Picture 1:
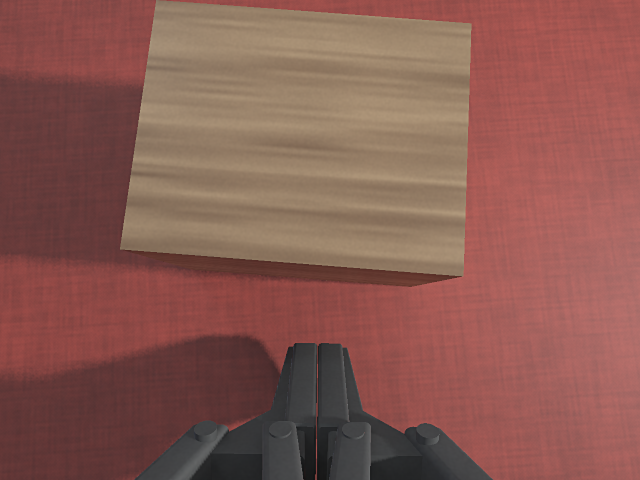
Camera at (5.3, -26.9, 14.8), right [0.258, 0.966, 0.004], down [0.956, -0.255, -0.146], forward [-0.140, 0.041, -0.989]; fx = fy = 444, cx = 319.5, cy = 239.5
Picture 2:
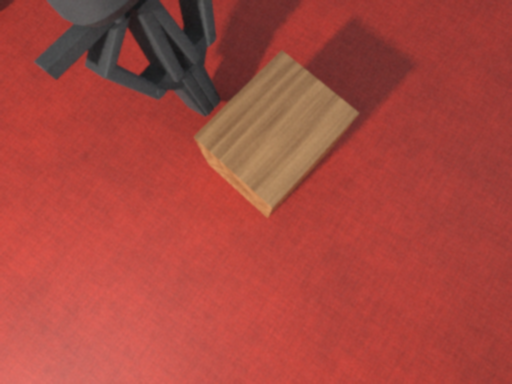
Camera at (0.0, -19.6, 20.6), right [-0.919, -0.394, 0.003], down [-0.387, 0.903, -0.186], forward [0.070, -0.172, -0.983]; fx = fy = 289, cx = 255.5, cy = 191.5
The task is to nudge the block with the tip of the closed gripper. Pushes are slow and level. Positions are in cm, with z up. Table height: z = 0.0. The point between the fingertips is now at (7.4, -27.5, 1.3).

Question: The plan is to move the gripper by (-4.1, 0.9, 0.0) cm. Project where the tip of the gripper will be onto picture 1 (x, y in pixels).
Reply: (311, 236)

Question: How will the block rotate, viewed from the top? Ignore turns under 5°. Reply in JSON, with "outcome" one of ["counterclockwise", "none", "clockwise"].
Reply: {"outcome": "none"}

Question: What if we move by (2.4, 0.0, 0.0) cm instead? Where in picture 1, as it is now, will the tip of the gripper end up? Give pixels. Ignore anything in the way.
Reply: (338, 460)
